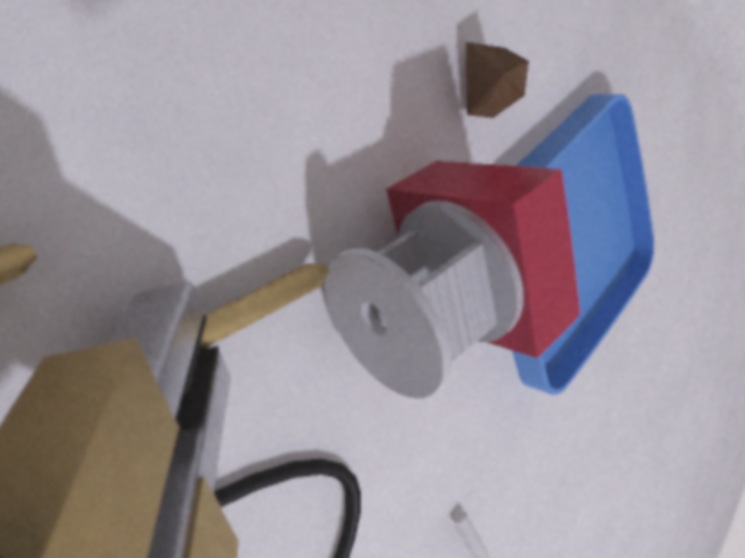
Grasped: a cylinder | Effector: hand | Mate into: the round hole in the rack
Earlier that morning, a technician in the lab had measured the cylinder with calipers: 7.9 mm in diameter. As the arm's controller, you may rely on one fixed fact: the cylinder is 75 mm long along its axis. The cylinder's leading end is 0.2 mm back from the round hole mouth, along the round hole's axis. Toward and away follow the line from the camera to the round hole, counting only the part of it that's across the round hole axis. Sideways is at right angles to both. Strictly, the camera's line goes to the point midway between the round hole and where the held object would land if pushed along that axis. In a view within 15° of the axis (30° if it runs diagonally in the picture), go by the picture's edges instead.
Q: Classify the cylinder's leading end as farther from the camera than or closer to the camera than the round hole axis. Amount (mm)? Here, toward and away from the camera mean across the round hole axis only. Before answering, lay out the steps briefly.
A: Tip at (325,268), round hole at (374,319)
Gap along the axis ≈ 0.2 mm
Pushed straight in, it lands at (326,268)
Its miss has a component of 12.8 px farther from the camera
Scale that way ≈ 1.72 px/mm
Offset = 12.8 / 1.72 = 7.4 mm
Answer: 7.4 mm farther
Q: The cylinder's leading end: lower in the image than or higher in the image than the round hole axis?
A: Higher
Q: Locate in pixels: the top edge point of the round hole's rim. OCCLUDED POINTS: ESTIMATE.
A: (365,305)
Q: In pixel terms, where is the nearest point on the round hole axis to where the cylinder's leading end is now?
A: (373,320)
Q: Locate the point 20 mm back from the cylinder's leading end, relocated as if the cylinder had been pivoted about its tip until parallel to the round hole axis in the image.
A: (269,301)
